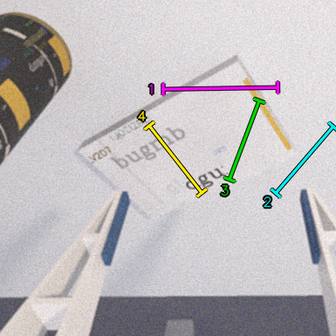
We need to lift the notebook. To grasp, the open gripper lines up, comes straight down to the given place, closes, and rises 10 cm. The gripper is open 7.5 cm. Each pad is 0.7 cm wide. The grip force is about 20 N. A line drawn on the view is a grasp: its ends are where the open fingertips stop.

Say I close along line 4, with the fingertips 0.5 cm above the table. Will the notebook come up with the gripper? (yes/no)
no
